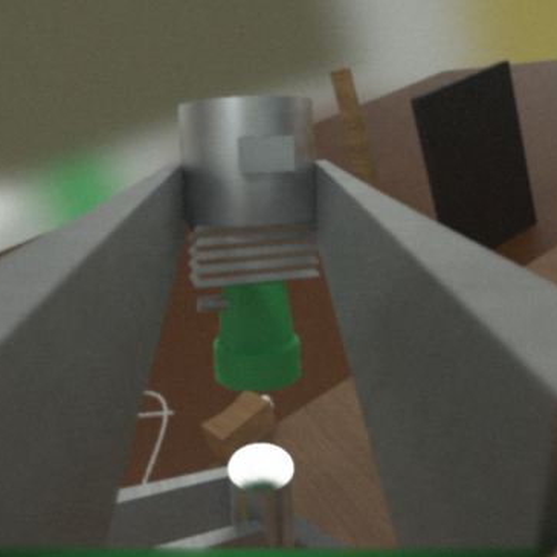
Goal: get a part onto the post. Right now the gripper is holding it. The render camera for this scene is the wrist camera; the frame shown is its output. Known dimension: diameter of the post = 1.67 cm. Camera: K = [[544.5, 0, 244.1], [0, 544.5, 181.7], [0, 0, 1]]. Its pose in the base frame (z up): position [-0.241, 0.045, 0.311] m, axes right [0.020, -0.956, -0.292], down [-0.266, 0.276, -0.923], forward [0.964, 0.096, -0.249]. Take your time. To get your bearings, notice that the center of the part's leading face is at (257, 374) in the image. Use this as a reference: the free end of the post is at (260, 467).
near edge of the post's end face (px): (261, 492)
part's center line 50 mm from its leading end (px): (249, 186)
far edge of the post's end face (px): (259, 444)
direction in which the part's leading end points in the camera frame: [0.05, 1.00, 0.04]
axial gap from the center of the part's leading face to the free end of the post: 21.9 mm
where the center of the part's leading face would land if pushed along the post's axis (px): (260, 444)
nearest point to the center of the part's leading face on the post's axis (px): (257, 393)
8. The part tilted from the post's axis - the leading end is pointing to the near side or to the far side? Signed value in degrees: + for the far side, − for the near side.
-12
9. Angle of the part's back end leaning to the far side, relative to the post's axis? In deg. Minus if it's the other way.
12
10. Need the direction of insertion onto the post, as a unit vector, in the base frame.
[-0.02, 0.25, -0.97]
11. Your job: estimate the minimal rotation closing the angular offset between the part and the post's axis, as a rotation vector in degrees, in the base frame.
[1, -11, -3]
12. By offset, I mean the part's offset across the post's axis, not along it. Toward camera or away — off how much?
8.5 mm away from the camera.
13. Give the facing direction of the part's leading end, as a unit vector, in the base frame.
[-0.22, 0.24, -0.95]
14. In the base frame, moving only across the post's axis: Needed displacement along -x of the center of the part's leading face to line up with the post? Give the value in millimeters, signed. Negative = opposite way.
8.5
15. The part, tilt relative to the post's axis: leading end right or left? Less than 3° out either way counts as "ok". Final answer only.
ok
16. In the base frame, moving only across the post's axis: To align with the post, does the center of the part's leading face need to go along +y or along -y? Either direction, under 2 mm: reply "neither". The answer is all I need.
neither
